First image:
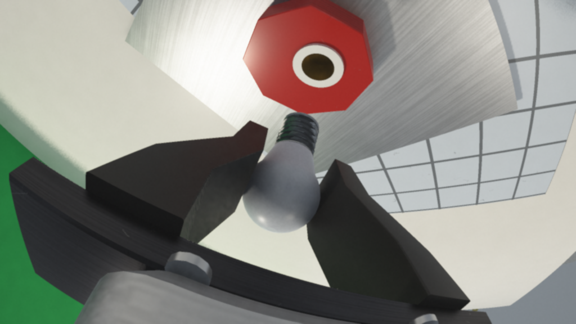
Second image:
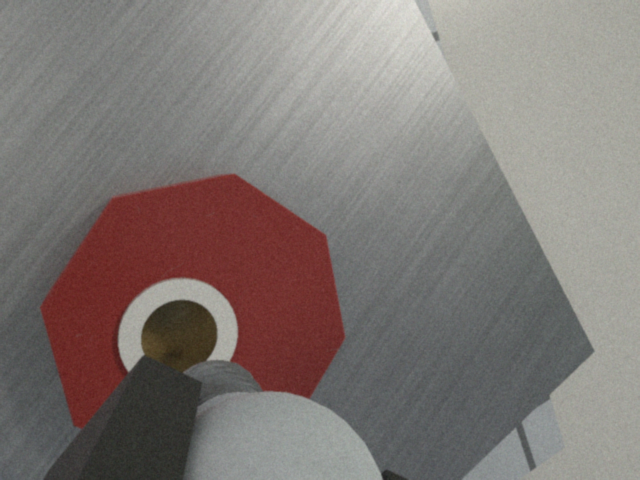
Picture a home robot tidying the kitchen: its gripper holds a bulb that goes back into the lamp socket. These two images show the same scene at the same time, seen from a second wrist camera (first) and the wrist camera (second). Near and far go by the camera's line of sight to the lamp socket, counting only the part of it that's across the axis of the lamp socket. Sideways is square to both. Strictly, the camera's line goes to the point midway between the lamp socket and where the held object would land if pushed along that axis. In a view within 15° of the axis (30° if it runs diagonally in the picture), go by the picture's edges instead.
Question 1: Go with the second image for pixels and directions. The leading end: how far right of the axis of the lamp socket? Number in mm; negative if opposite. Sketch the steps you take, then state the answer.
Leading end at (212, 404), lamp socket at (180, 336)
Gap along the axis ≈ 37.4 mm
Pushed straight in, it lands at (181, 336)
Its miss has a component of 1.1 px right
Scale that way ≈ 5.08 px/mm
Offset = 1.1 / 5.08 = 0.2 mm
So: 0.2
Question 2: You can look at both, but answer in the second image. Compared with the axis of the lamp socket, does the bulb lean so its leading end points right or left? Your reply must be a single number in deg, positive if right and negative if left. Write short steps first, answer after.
Leading end at (212, 404)
20 mm back along its center line: (243, 473)
If it were straight, that would be at (243, 473)
The difference has a component of 0.0 px right
At about 9.57 px/mm, that's 0.0 / 9.57 = 0.0 mm
Its tail end leans asin(0.0 / 20) = 0° that way
So: 0
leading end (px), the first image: (301, 124)
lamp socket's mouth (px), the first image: (317, 67)
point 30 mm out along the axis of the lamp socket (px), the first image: (305, 110)
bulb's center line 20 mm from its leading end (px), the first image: (288, 169)
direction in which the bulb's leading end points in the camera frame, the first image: [0.24, -0.80, 0.55]
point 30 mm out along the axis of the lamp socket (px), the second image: (202, 387)
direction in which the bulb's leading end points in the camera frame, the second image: [-0.35, -0.09, 0.93]
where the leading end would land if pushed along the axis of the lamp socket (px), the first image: (317, 67)
